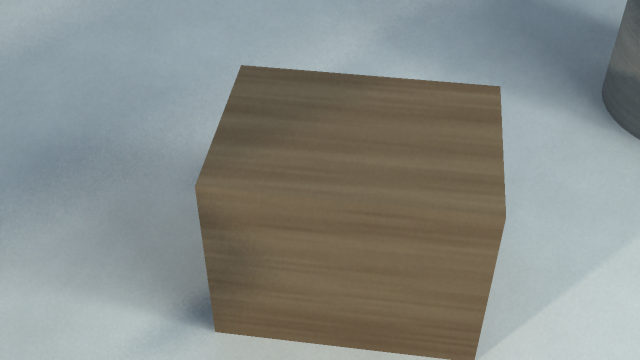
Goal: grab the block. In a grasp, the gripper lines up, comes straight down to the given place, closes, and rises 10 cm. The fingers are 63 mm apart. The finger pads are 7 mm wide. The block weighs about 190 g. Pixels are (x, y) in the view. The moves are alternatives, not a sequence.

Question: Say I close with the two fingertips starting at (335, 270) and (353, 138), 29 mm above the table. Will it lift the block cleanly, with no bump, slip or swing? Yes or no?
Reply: No

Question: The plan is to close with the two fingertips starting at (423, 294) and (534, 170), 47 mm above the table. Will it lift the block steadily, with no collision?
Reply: No
